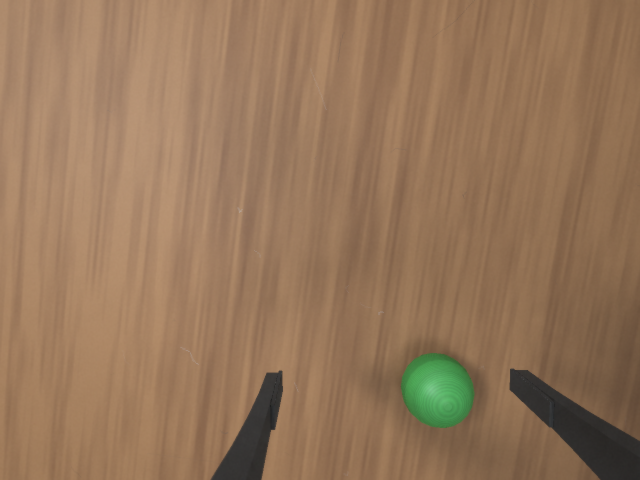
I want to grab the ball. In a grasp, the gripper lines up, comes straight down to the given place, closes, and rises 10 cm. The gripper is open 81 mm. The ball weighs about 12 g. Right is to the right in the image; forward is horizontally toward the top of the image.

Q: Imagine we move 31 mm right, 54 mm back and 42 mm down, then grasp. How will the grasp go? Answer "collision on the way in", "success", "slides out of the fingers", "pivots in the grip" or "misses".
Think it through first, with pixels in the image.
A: Open fingertips: [357, 452] and [527, 451]
Their height above the table: 21 mm
Way in: clear.
Between the pads: nothing. They close 9 mm to the side of it.
Answer: misses
